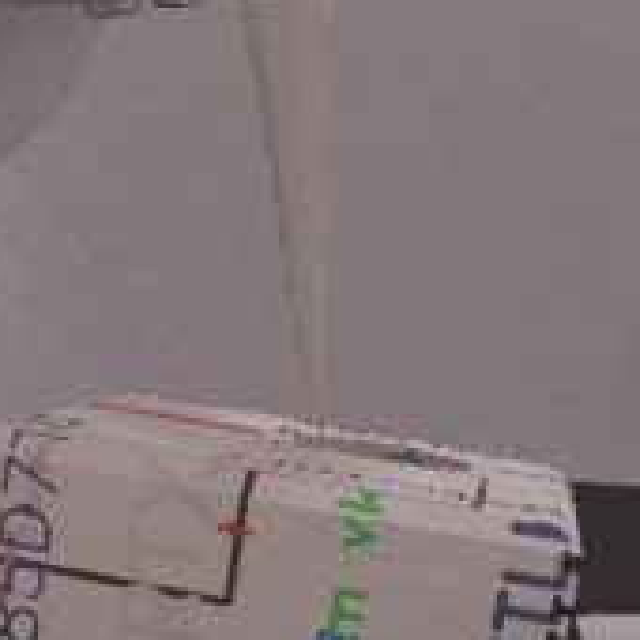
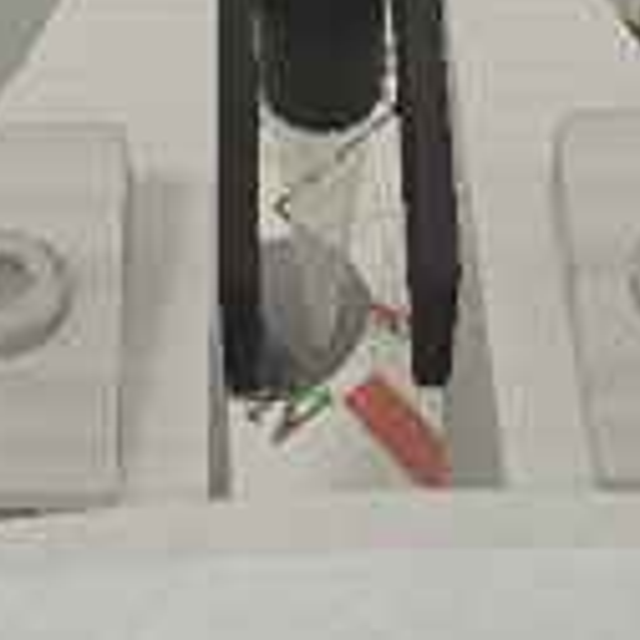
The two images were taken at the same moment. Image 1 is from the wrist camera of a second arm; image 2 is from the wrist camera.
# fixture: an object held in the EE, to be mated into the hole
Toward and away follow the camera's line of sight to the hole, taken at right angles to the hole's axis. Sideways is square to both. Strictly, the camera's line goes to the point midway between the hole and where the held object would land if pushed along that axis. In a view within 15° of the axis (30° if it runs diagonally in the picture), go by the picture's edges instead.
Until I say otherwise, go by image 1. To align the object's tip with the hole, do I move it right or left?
right

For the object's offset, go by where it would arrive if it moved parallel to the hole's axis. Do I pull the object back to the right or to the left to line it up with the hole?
right

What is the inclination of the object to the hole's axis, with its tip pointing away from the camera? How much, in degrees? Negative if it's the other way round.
+13

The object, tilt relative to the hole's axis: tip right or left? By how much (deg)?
12° right

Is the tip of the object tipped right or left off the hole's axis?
right

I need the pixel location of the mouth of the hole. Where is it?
(383, 451)

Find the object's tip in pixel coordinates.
(316, 411)

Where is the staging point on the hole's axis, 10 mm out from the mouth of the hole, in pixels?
(404, 318)

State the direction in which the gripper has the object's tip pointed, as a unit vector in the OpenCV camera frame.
[0.09, 0.95, 0.31]

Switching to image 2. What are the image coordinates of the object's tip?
(321, 337)

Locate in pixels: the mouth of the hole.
(276, 318)

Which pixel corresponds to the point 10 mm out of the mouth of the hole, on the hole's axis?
(229, 250)

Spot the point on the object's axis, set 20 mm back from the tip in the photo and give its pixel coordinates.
(321, 188)

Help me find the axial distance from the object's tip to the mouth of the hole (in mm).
2

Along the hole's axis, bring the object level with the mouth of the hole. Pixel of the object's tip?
(330, 352)

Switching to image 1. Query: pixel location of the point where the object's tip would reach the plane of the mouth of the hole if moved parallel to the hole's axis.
(312, 441)

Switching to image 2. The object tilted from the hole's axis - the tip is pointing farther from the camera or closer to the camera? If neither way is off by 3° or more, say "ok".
farther

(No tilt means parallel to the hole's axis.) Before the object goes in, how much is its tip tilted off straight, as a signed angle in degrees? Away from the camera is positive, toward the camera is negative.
+10°
